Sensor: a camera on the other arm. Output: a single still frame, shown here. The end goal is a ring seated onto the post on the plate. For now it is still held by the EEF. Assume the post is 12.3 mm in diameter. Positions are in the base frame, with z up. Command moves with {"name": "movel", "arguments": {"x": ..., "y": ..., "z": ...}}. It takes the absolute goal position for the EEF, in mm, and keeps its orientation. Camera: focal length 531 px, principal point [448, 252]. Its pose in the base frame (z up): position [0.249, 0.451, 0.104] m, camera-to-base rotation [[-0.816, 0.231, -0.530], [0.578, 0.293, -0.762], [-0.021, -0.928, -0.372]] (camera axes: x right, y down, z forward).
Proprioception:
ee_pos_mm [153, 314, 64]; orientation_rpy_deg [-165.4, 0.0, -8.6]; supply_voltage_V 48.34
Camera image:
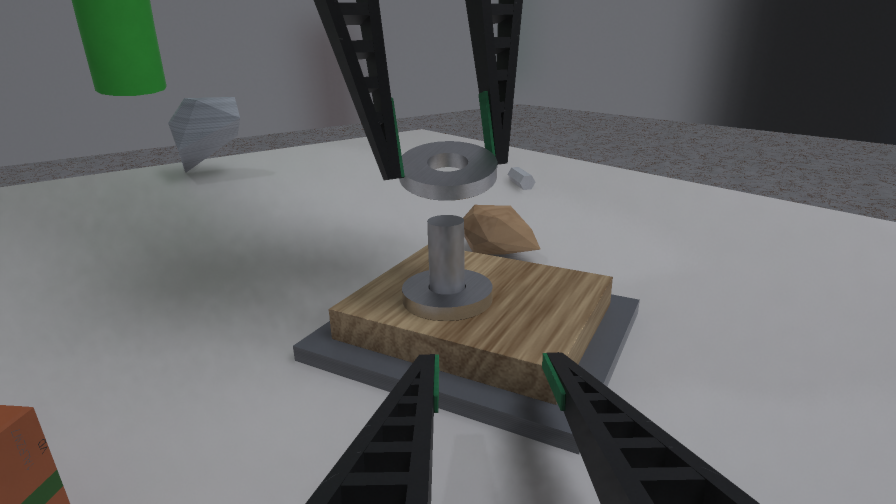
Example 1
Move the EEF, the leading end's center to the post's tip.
{"name": "movel", "arguments": {"x": 155, "y": 314, "z": 49}}

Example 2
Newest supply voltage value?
48.34 V

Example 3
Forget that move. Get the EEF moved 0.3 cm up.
{"name": "movel", "arguments": {"x": 153, "y": 314, "z": 67}}
